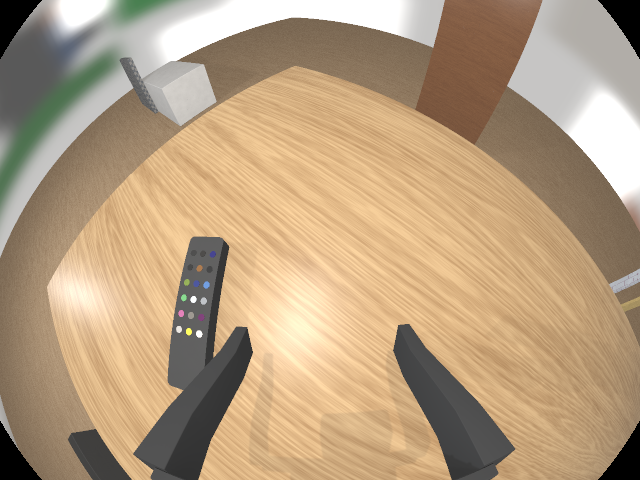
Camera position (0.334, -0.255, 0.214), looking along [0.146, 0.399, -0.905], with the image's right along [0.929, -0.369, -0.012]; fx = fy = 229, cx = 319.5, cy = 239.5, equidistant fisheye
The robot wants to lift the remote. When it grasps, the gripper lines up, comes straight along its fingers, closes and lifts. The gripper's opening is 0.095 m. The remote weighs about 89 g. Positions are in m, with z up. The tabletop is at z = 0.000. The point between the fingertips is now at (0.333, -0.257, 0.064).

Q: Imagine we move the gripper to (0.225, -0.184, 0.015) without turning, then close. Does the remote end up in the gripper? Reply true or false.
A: true

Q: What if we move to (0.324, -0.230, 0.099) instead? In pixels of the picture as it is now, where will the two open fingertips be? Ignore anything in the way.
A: (203, 296) and (379, 298)

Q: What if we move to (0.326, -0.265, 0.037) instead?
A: (255, 352) and (380, 352)

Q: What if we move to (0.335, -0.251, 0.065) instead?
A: (249, 330) and (394, 328)

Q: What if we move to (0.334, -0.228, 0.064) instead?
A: (239, 299) and (379, 298)
